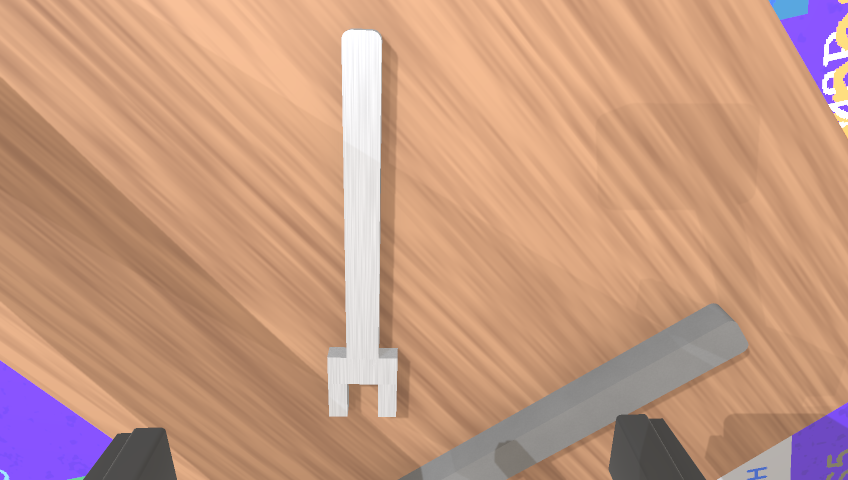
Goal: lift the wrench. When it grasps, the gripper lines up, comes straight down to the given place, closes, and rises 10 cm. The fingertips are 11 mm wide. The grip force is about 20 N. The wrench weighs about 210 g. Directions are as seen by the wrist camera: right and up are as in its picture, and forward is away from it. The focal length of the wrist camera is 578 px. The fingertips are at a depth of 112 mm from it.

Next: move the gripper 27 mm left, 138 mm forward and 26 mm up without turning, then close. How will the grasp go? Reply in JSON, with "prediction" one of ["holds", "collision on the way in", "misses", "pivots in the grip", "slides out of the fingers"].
{"prediction": "misses"}

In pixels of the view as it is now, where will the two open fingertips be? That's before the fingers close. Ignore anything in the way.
(250, 276) and (446, 272)

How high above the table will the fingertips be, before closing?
13 mm
